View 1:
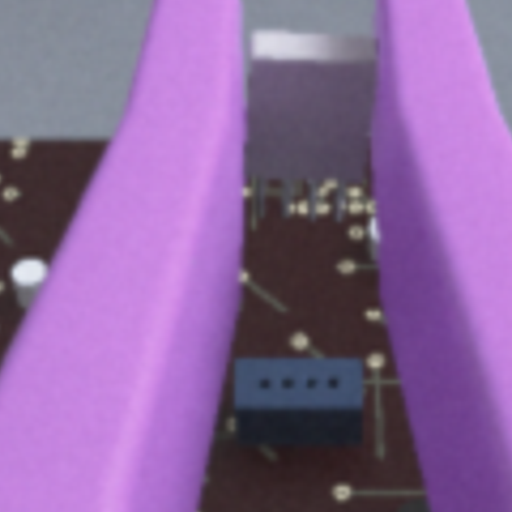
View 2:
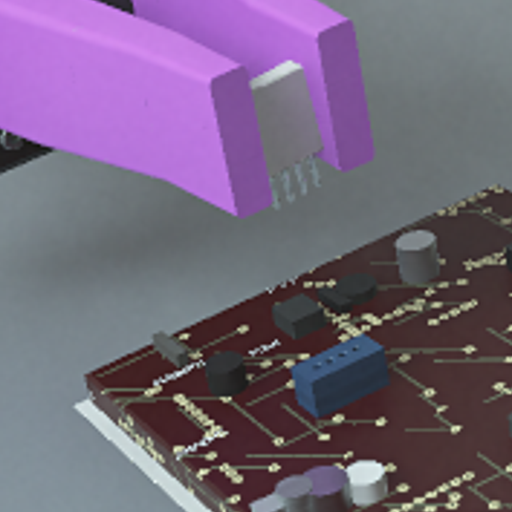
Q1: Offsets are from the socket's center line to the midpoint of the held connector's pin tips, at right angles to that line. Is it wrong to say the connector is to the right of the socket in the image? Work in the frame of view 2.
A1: Yes
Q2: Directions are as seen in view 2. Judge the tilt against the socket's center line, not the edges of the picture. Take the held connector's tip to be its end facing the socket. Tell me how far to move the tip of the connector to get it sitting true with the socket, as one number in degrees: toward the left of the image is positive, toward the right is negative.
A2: 4°
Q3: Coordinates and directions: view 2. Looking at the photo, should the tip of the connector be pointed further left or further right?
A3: It should be pointed further left.
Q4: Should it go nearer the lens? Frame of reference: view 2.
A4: Yes
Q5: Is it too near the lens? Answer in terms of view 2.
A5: No
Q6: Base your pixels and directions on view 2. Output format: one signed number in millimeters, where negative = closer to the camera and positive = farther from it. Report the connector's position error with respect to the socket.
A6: 2.4
